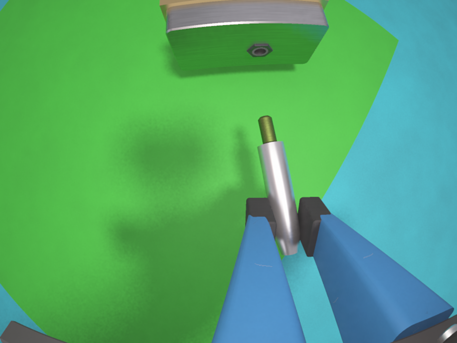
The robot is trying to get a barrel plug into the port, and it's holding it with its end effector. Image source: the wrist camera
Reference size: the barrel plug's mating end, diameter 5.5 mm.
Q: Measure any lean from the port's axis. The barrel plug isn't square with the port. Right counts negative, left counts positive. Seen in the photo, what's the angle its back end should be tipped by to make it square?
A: 5°

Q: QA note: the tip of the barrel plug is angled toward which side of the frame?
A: Left

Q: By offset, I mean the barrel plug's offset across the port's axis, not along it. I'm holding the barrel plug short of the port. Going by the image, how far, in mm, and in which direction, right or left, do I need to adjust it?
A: 2.1 mm, right

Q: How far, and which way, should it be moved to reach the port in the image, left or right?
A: 2.1 mm right

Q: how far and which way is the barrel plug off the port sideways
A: 2.1 mm left

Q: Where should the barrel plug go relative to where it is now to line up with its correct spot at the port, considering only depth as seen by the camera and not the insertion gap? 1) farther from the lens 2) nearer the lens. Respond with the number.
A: 1
